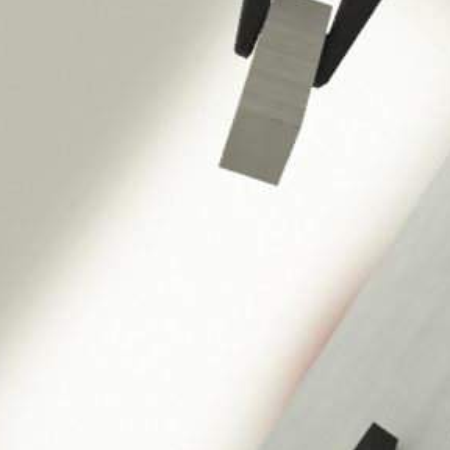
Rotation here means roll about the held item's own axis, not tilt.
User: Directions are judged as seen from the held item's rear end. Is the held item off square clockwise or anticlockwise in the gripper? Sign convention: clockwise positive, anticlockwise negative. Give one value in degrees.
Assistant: 7
